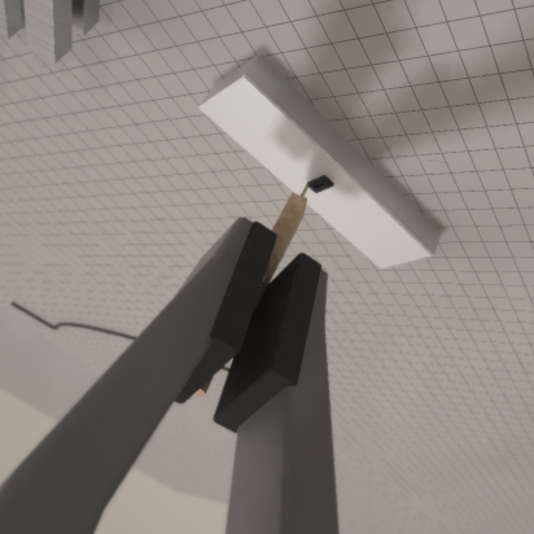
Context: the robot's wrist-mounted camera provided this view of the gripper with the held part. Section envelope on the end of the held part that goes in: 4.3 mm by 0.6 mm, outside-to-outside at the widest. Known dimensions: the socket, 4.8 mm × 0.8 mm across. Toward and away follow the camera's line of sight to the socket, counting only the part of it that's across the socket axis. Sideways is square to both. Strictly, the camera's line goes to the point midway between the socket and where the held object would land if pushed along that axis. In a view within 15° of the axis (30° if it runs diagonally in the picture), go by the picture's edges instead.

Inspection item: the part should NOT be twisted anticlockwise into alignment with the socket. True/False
True

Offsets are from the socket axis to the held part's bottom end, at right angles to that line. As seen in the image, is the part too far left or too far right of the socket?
Too far left

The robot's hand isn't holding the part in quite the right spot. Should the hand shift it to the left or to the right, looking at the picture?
It should shift it to the right.

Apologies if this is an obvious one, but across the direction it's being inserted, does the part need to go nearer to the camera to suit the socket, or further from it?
nearer

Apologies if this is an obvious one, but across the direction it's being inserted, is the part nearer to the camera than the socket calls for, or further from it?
further

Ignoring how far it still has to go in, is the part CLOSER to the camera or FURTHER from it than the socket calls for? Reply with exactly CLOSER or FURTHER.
FURTHER
